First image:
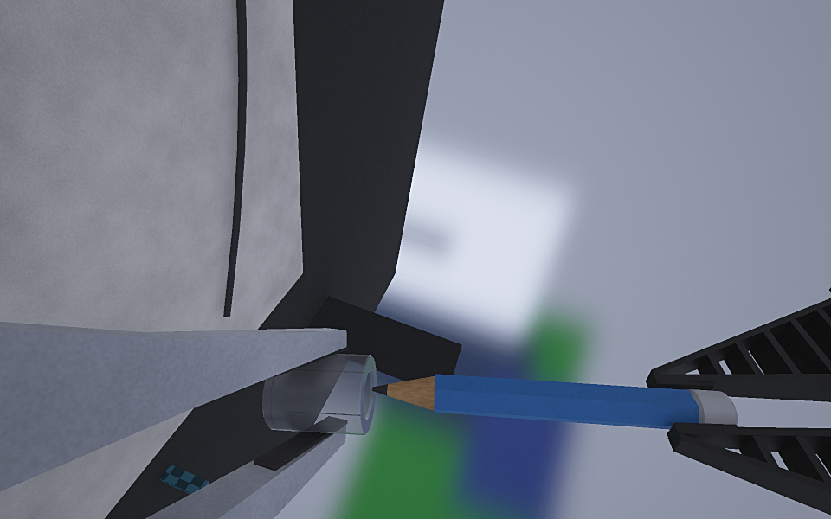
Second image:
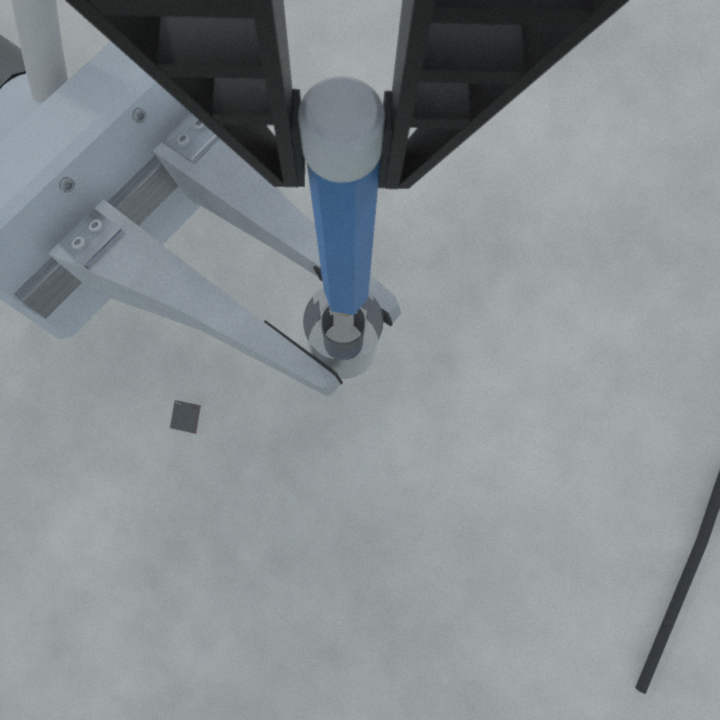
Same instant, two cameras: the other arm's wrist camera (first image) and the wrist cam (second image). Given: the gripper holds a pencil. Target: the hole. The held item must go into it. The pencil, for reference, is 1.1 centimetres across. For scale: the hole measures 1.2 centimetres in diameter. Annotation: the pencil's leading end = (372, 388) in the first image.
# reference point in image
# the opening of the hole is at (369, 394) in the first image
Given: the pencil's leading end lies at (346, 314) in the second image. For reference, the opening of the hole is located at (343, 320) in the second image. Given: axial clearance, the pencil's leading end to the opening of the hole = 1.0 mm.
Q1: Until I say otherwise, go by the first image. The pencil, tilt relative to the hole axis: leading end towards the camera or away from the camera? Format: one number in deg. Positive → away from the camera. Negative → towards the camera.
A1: -1

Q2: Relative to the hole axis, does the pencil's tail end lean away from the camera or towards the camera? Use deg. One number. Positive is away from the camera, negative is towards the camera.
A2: 1

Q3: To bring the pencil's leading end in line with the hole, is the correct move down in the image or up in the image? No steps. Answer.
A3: Down

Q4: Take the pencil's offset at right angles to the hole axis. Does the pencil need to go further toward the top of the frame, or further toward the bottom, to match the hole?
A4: Further toward the bottom

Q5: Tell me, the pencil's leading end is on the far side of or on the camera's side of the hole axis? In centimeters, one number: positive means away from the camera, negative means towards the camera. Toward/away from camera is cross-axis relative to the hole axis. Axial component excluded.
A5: -0.07
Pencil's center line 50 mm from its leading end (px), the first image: (551, 401)
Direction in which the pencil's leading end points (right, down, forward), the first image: [-0.99, -0.04, 0.10]
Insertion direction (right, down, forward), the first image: [-0.99, -0.01, 0.10]
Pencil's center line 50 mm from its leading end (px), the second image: (344, 245)
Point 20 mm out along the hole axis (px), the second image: (343, 297)
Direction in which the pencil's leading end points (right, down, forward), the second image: [-0.01, 0.20, 0.98]
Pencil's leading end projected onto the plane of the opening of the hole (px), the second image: (346, 315)
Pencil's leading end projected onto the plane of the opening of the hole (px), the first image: (369, 388)
